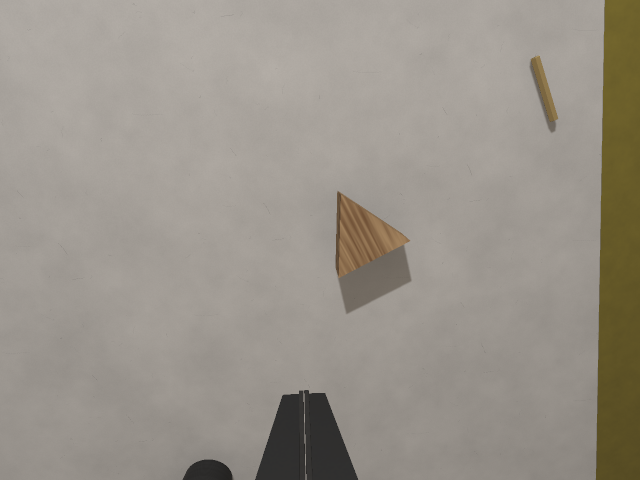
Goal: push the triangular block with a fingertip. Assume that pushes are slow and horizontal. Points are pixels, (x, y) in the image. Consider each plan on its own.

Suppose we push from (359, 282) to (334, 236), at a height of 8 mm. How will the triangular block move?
It slides, and turns clockwise by about 50° (seen from above).

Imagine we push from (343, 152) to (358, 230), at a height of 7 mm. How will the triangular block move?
It slides, and turns counterclockwise by about 35° (seen from above).

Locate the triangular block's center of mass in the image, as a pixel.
(360, 234)

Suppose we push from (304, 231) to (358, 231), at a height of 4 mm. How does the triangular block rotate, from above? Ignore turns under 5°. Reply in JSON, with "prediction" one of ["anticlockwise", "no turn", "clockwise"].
{"prediction": "no turn"}

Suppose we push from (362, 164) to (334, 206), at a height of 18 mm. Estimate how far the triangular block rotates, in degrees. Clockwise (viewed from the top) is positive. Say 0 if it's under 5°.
-23

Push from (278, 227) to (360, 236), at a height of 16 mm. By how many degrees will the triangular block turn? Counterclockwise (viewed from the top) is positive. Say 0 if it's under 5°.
0
